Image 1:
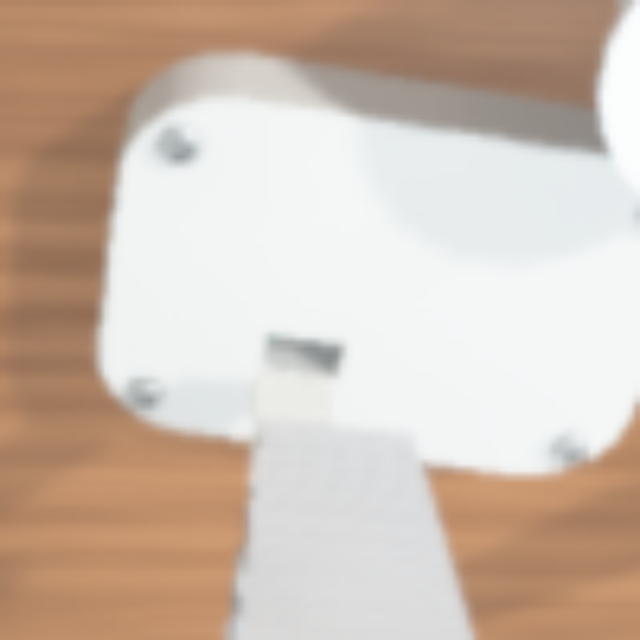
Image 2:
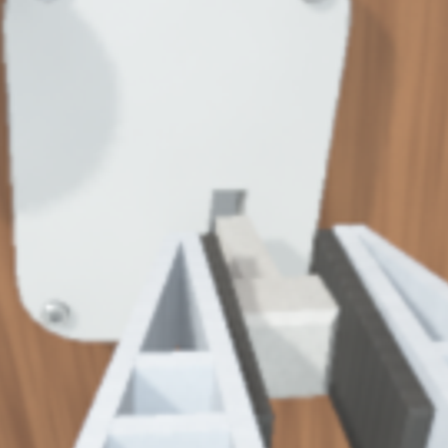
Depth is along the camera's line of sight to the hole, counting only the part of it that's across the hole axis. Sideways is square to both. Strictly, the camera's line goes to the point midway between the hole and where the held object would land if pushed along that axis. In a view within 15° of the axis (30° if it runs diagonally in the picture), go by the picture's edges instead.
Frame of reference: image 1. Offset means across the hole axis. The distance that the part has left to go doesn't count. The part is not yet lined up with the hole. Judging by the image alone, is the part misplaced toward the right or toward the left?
Toward the left
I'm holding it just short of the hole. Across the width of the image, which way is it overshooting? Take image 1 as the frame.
To the left.
